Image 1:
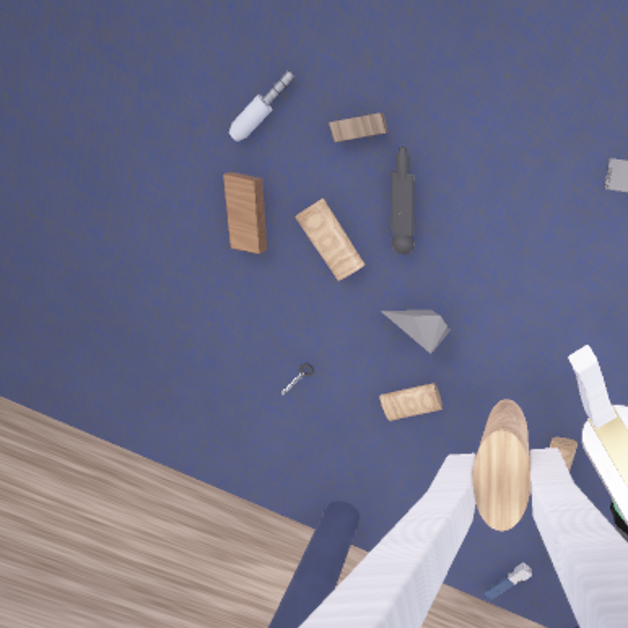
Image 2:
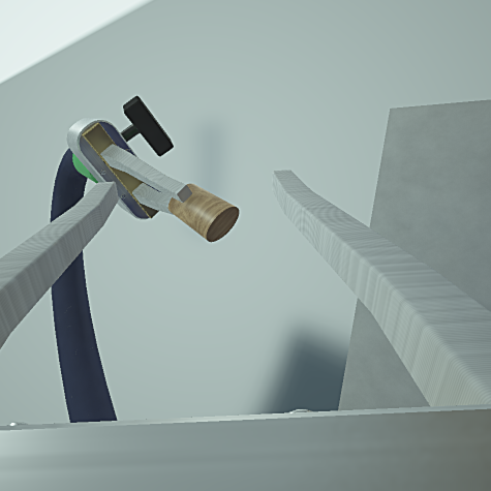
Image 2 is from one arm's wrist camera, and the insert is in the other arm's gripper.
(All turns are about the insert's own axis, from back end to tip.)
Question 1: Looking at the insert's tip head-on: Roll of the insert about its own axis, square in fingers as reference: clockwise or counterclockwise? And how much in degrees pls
counterclockwise, 5 degrees
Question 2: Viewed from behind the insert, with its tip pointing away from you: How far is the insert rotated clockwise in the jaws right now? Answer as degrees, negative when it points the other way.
+5
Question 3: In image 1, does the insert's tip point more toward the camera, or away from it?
away
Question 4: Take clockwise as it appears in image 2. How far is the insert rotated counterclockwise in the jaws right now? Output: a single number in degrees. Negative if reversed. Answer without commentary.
+5
